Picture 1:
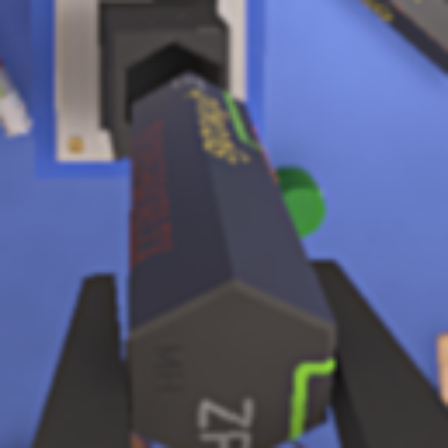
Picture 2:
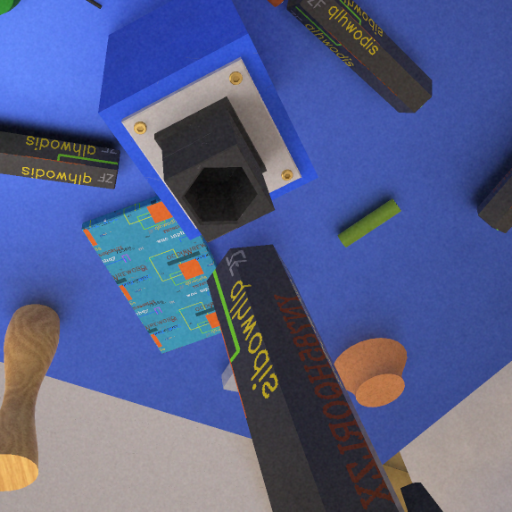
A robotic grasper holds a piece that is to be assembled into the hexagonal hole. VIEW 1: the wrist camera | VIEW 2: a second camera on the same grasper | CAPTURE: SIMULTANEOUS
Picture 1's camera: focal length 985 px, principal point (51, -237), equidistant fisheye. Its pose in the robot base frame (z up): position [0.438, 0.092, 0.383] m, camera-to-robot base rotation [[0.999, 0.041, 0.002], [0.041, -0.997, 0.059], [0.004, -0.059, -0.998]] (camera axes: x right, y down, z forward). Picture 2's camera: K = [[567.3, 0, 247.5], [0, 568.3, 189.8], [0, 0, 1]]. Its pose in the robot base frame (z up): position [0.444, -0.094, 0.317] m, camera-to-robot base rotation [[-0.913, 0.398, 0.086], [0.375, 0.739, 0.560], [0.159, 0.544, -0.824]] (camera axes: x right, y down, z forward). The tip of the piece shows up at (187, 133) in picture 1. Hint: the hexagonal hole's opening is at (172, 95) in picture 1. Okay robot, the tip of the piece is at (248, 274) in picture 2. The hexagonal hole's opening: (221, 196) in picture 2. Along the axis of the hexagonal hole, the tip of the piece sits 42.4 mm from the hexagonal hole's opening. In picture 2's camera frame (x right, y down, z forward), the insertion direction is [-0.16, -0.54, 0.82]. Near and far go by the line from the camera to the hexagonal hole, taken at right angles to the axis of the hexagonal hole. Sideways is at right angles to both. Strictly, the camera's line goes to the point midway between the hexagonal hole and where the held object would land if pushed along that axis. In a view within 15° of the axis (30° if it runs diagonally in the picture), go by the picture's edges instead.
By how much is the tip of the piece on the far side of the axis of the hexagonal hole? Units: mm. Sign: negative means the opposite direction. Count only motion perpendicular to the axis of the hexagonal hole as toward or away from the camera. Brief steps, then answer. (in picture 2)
Picture 2: tip at (248, 274), hexagonal hole at (221, 196)
Picture 1: tip at (187, 133), hexagonal hole at (172, 95)
Let g be the gap along the axis, d the offset away from picture 2's camera, and s the offset to the right in picture 2
s ≈ 3.0 mm
In picture 2 it looks 26.3 mm out along the axis: 0.57 g + 0.82 d - 0.01 s = 26.3
In picture 1 it looks 8.8 mm out along the axis: 0.3 g - 0.73 d - 0.61 s = 8.8
Solving: g = 42.2 mm, d = 2.8 mm
Answer: +2.8
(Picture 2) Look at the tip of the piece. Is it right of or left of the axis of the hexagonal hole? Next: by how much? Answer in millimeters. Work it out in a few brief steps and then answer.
Tip at (248, 274), hexagonal hole at (221, 196)
Gap along the axis ≈ 42.4 mm
Pushed straight in, it lands at (230, 200)
Its miss has a component of 7.8 px right
Scale that way ≈ 2.63 px/mm
Offset = 7.8 / 2.63 = 3.0 mm
Answer: right, 3.0 mm
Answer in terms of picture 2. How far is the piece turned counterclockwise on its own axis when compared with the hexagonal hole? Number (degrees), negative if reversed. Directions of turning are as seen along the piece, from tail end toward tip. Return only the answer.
0
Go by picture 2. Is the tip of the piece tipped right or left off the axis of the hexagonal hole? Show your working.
Tip at (248, 274)
50 mm back along its center line: (297, 403)
If it were straight, that would be at (280, 409)
The difference has a component of 18.1 px right
At about 4.03 px/mm, that's 18.1 / 4.03 = 4.5 mm
Its tail end leans asin(4.5 / 50) = 5° that way, so its tip points left
Answer: left
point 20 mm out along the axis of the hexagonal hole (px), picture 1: (183, 118)
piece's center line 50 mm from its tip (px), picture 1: (202, 221)
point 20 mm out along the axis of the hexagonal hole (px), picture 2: (228, 228)
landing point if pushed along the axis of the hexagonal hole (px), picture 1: (164, 82)
